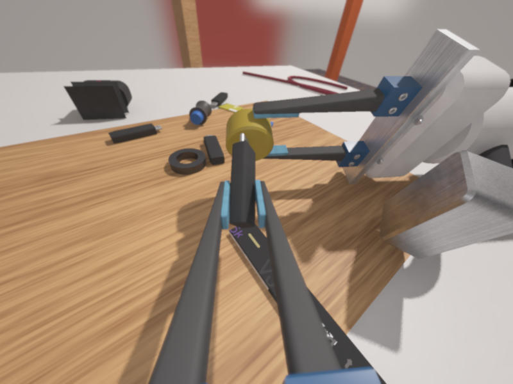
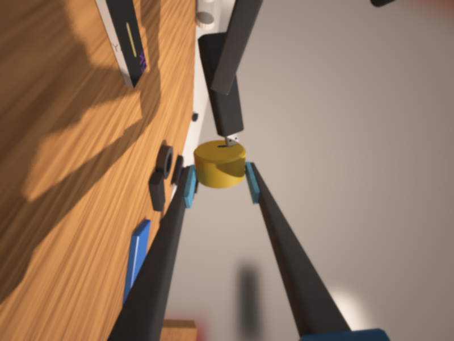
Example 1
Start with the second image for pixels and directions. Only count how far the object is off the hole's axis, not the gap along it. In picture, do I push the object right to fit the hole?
No
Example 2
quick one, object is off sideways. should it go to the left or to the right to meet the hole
to the left
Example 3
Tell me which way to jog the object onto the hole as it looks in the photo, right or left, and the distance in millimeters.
Left, 4.5 millimeters
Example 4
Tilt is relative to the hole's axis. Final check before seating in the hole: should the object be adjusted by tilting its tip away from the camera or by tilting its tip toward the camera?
It should be adjusted by tilting its tip 2° away from the camera.
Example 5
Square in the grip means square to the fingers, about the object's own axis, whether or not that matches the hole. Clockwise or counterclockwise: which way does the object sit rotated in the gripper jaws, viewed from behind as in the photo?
Counterclockwise
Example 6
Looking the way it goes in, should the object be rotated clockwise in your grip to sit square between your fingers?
Yes
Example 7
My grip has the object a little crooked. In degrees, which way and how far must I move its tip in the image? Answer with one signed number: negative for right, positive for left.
9°
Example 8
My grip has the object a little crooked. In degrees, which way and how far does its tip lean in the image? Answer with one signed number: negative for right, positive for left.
-9°
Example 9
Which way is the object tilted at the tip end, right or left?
Right
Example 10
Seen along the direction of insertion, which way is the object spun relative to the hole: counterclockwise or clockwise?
It's spun counterclockwise.
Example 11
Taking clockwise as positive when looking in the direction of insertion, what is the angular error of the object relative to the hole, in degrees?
-26°
